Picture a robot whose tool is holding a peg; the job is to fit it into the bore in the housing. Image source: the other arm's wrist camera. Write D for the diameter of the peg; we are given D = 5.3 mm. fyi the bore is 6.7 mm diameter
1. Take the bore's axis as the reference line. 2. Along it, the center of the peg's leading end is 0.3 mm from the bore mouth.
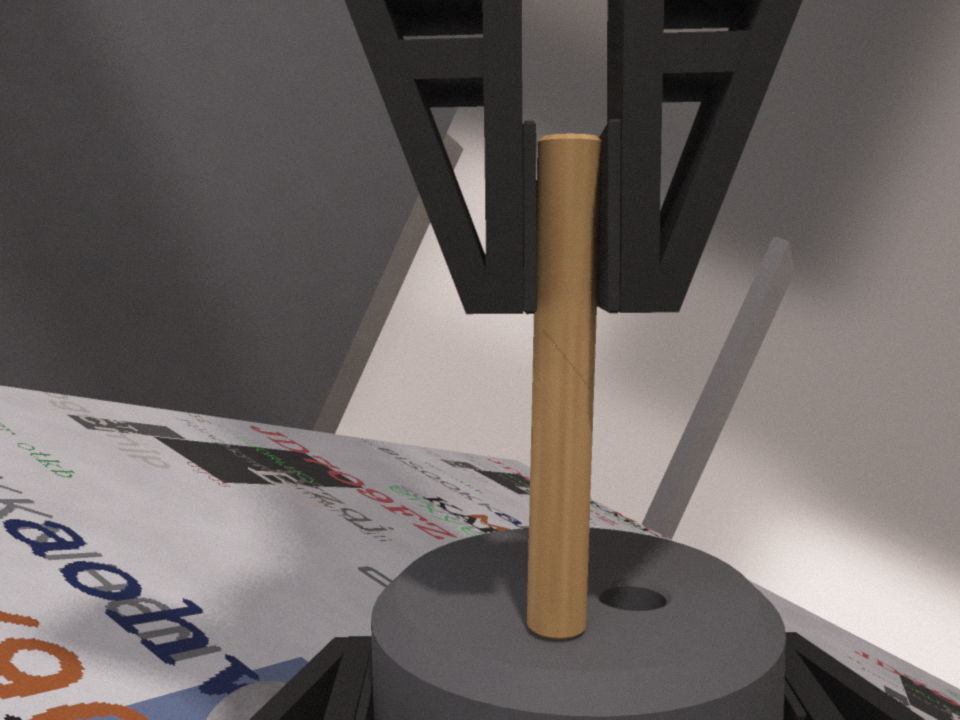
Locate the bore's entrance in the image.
(632, 594)

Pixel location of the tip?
(556, 627)

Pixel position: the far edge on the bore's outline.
(631, 581)

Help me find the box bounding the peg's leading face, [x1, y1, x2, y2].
[531, 616, 581, 639]

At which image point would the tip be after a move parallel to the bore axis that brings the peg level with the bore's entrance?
(556, 630)

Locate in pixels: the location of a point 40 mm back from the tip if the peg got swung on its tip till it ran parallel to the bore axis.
(555, 174)

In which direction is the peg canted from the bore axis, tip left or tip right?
Left

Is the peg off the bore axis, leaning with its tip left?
Yes

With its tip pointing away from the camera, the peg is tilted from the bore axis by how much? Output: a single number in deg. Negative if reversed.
+2

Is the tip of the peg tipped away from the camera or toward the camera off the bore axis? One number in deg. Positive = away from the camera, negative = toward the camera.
+2

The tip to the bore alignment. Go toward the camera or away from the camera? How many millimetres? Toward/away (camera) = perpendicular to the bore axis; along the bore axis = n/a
Away, 8.8 mm

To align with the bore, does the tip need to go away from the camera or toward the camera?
Away
